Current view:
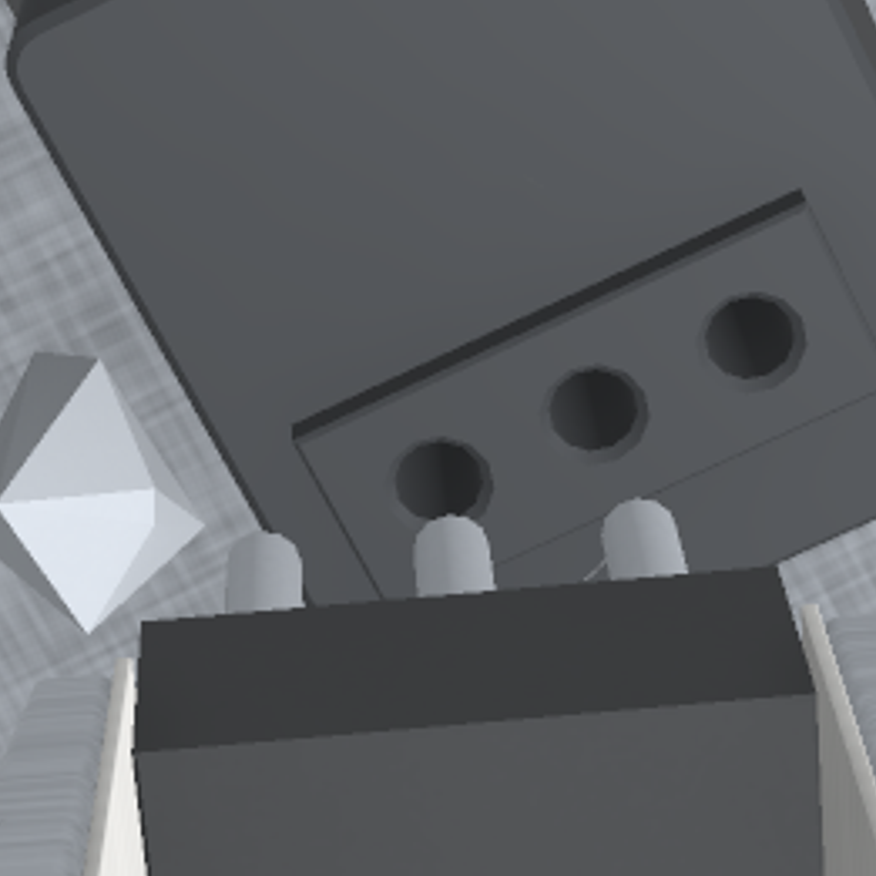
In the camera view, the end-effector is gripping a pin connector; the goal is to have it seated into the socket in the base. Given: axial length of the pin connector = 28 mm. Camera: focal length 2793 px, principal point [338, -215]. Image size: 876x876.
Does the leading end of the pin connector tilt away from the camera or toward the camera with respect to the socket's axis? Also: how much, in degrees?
2.4 deg toward

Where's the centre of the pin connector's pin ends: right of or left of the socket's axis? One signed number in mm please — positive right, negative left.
-10.8

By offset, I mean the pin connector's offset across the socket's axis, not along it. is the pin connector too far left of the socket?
yes

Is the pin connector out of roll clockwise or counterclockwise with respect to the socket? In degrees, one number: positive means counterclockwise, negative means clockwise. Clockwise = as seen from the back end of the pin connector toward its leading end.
-21.7

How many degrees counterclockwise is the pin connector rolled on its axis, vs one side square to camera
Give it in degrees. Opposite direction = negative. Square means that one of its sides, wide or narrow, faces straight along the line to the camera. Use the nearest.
-1.5

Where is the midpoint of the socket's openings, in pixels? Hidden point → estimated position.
[594, 415]

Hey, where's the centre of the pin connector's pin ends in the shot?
[451, 548]

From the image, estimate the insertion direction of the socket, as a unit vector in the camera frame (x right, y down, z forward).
[-0.02, -0.25, 0.97]

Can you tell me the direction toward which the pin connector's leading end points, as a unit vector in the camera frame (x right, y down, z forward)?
[-0.02, -0.29, 0.96]

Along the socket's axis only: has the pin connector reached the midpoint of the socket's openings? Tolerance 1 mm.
No

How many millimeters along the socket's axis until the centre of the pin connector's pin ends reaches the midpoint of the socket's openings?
16.3 mm

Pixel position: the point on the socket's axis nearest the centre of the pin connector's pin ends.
[621, 535]

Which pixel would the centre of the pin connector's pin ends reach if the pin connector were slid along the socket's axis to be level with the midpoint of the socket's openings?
[437, 427]
